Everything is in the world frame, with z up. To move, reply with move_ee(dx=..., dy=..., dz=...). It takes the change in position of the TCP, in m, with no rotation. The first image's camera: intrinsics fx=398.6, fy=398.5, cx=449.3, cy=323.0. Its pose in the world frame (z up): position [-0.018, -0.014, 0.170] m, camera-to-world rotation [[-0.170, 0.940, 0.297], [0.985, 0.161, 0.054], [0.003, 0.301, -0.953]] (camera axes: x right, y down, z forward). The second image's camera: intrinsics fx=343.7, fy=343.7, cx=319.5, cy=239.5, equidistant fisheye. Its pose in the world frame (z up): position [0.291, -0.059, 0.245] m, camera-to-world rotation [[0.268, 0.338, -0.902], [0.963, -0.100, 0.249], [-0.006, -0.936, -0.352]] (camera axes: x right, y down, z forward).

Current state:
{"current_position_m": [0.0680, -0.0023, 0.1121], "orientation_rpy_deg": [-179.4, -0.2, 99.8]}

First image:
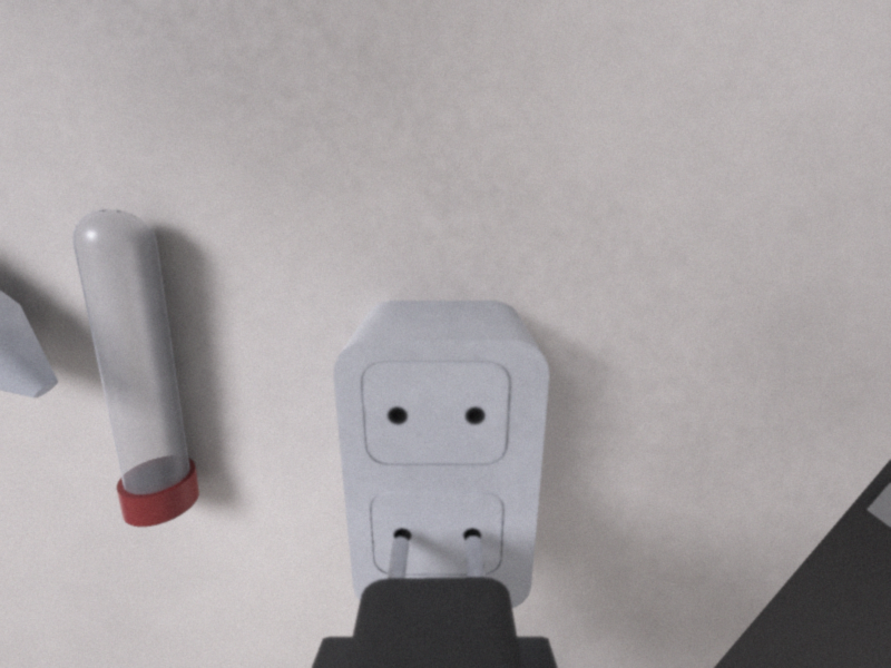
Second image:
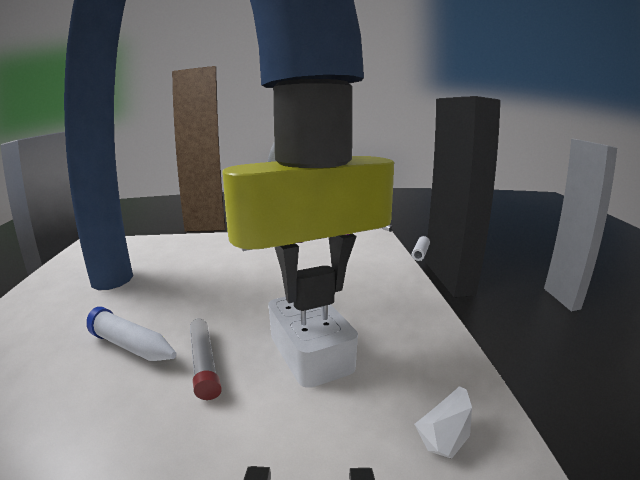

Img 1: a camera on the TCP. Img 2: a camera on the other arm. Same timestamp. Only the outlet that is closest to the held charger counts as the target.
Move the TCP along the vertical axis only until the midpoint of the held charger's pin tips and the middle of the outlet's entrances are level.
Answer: move_ee(dx=0.0000, dy=0.0000, dz=-0.0039)
